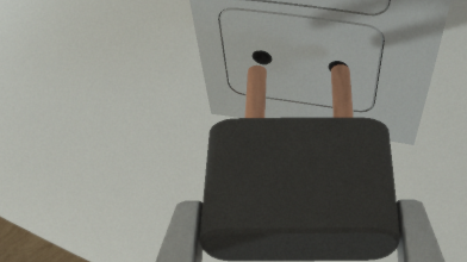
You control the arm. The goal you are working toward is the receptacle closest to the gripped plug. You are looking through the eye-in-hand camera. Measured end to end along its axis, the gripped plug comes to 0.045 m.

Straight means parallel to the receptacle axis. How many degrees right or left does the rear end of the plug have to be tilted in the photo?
11° left.
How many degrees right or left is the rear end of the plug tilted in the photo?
11° right.
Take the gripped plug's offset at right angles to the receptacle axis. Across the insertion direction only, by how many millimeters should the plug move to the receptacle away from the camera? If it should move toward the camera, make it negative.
+6 mm
